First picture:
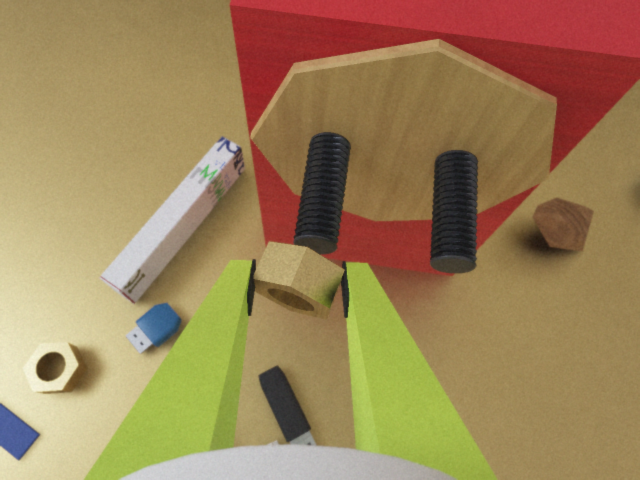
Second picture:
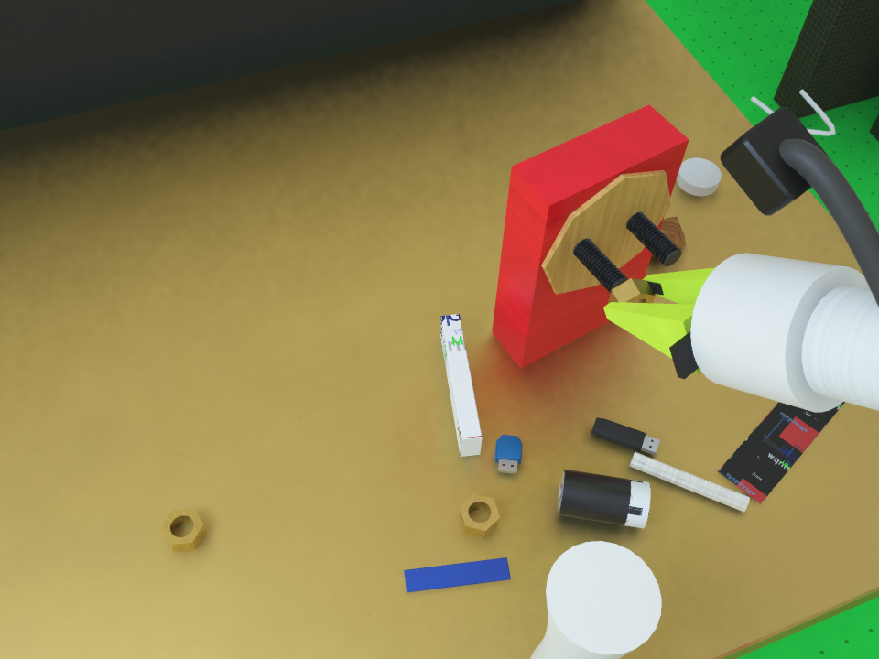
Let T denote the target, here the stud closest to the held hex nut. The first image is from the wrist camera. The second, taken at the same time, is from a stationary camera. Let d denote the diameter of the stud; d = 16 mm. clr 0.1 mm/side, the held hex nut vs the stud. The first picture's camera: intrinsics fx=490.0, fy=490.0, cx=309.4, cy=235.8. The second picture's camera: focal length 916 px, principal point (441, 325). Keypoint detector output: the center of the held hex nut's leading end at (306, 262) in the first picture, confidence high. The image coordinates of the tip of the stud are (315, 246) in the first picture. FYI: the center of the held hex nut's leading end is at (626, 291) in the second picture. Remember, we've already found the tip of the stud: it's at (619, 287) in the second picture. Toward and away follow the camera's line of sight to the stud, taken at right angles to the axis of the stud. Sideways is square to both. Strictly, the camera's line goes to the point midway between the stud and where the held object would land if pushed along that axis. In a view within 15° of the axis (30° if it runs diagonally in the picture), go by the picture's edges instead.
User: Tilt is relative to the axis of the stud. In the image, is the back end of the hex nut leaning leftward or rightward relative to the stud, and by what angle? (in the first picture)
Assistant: Leftward, 13.2°
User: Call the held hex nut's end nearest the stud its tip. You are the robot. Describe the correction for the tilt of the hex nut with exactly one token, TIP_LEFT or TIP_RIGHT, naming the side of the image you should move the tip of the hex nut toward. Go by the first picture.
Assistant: TIP_LEFT
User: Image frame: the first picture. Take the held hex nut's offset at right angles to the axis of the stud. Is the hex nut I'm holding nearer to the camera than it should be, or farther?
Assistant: It's nearer than it should be.
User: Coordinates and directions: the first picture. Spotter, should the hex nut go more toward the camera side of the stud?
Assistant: No
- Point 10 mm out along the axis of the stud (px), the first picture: (310, 273)
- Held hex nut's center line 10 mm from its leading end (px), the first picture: (294, 289)
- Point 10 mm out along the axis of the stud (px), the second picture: (629, 297)
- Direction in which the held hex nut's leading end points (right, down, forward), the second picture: [-0.33, -0.77, 0.55]
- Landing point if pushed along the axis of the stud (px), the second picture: (619, 283)
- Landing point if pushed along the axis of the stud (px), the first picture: (309, 240)
